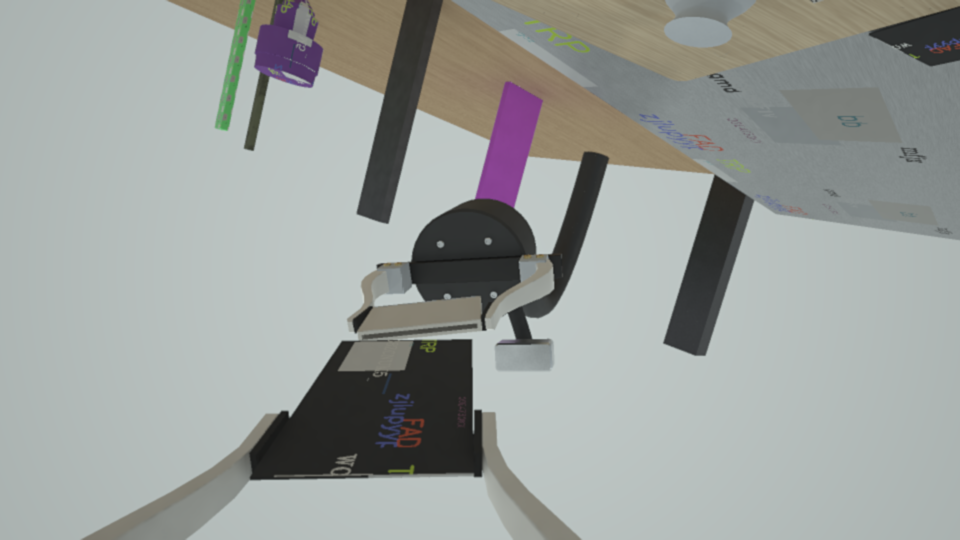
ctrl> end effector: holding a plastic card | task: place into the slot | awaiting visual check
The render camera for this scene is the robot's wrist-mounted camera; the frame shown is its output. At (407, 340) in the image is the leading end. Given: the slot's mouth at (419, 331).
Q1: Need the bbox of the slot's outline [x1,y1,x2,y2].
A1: [361, 323, 477, 339]

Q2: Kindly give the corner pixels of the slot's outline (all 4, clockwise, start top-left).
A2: (361, 335), (477, 323), (477, 328), (362, 339)

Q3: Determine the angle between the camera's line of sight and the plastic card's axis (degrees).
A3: 23°

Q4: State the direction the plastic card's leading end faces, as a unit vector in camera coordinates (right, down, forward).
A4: [-0.02, -0.24, 0.97]

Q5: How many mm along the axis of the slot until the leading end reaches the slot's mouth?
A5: 29 mm

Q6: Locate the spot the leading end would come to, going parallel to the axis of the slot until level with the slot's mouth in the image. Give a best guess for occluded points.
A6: (416, 317)

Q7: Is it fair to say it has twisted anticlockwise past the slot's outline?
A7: No

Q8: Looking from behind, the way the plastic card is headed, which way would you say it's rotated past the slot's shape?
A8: Clockwise.

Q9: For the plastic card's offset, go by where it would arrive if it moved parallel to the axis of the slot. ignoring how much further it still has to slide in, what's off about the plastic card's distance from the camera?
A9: it's too close
